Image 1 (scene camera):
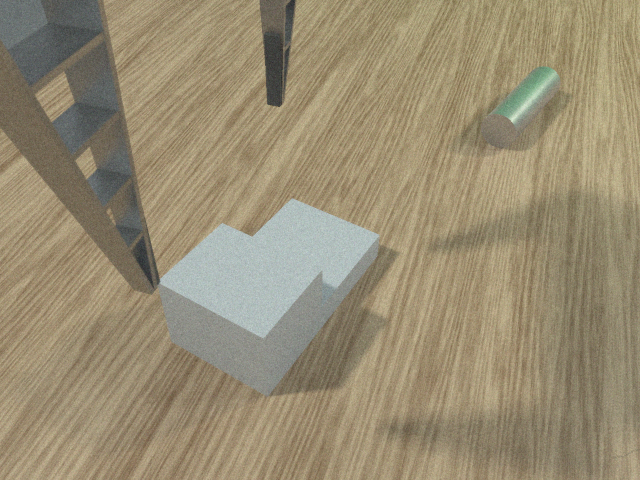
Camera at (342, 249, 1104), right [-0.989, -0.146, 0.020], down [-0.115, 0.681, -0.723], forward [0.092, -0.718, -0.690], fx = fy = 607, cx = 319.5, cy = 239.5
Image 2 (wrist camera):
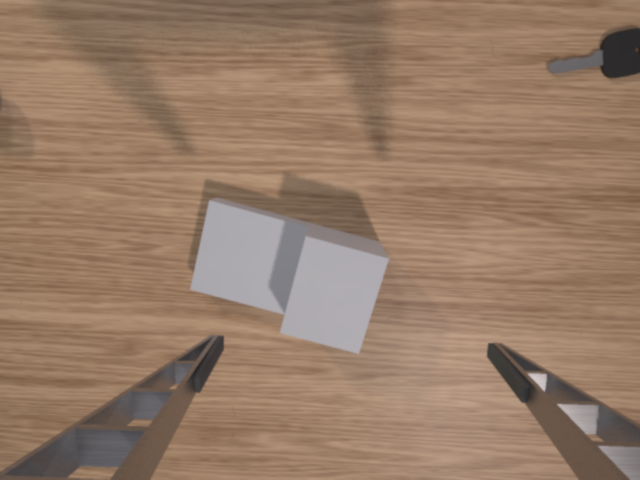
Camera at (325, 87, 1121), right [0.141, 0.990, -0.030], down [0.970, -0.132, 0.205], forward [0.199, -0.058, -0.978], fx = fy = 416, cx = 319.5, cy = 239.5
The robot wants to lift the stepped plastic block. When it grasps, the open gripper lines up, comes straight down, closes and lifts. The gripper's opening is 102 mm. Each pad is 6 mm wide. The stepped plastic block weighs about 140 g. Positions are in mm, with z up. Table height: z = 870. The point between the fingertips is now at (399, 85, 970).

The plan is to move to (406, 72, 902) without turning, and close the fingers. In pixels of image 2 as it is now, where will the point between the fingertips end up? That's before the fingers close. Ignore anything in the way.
(325, 304)

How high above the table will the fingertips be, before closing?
32 mm

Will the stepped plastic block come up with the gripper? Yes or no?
Yes

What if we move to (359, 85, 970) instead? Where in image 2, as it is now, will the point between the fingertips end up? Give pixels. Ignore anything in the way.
(340, 245)

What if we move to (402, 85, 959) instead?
(354, 340)
